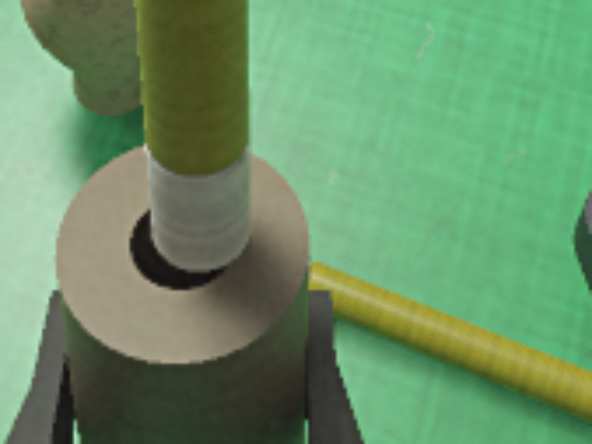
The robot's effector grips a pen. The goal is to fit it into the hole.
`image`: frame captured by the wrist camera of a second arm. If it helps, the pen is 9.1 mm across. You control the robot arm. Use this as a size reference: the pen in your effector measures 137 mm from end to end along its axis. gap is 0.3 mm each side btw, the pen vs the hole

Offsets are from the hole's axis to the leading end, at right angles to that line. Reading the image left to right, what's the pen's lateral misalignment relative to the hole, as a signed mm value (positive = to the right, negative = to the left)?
+1.8 mm

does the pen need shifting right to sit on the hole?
no
